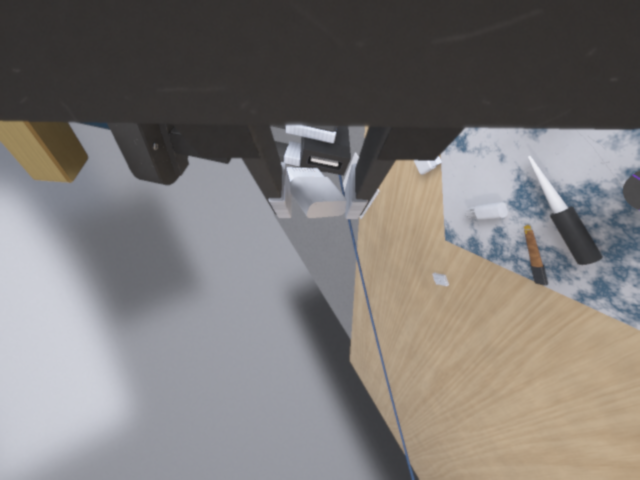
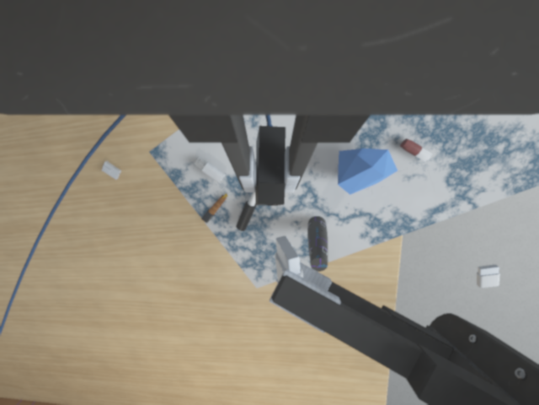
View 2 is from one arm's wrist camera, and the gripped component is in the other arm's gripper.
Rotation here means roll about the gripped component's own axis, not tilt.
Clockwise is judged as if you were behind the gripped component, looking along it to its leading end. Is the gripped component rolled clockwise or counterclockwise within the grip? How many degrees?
clockwise, 21°

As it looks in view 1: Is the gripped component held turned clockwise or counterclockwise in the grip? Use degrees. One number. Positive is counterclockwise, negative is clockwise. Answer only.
-21

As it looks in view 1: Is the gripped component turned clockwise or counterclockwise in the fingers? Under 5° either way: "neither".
clockwise
